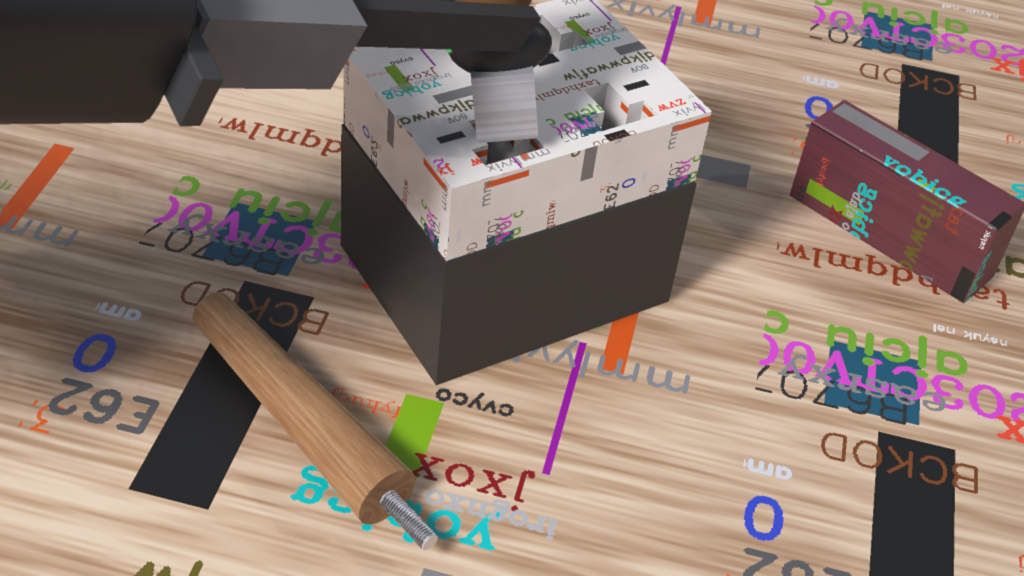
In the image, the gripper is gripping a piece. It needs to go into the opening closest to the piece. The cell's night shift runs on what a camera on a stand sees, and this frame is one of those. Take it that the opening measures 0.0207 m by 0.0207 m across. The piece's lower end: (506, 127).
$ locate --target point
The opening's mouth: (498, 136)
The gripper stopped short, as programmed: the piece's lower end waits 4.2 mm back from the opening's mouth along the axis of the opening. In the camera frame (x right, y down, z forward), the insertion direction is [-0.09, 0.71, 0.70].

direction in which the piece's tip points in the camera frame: [0.07, 0.83, 0.55]
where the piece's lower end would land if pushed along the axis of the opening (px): (505, 138)
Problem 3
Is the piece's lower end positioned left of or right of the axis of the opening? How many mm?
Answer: right, 2.3 mm
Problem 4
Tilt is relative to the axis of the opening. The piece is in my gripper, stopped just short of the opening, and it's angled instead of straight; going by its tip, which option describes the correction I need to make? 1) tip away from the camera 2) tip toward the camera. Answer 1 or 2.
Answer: 1
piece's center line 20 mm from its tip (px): (501, 66)
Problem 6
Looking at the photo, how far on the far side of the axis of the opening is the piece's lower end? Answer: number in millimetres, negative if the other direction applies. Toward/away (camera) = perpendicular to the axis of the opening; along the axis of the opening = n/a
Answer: -0.2
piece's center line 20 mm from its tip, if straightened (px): (512, 72)
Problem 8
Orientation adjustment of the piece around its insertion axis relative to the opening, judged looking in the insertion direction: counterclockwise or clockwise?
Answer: counterclockwise
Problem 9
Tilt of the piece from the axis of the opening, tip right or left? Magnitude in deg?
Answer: right, 10°
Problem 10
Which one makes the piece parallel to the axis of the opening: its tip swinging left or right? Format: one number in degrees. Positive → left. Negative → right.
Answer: +10
